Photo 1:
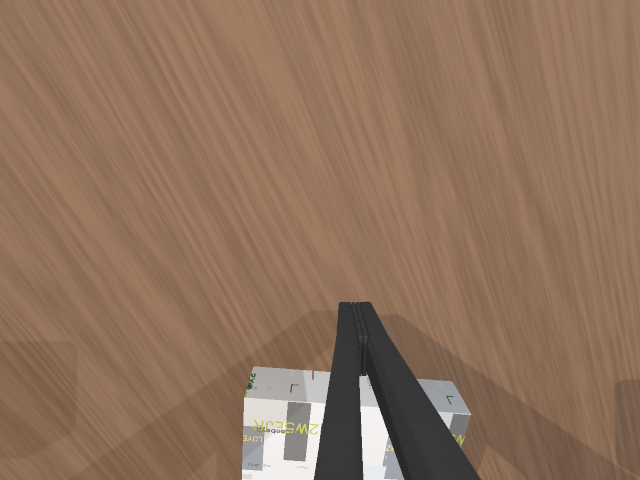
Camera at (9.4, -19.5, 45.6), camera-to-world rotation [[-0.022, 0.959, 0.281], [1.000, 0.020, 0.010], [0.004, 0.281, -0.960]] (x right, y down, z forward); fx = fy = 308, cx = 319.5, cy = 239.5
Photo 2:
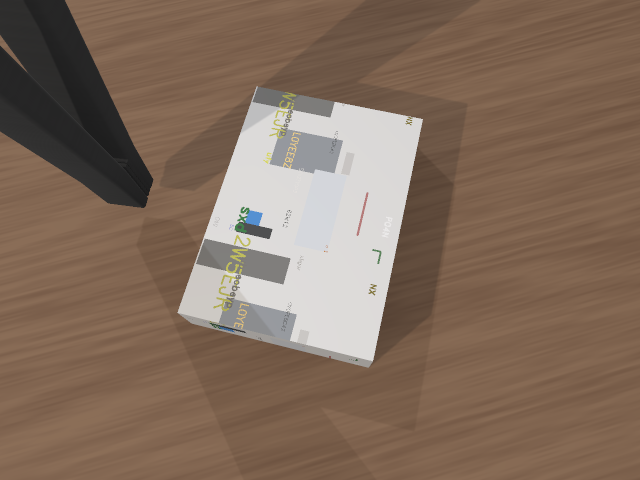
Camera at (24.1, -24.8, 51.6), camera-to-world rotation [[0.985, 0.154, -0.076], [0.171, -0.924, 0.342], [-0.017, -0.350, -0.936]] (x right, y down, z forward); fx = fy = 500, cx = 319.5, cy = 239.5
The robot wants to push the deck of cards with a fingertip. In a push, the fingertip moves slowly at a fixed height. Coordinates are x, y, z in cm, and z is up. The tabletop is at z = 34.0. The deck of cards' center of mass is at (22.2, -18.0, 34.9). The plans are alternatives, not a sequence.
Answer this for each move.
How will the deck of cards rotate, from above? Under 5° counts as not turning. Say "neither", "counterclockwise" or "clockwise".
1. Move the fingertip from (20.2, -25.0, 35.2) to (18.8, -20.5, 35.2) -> clockwise
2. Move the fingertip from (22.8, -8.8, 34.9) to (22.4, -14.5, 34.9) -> neither
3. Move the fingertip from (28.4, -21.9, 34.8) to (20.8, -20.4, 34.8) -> clockwise
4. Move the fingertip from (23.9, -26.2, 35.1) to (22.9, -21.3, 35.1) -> neither
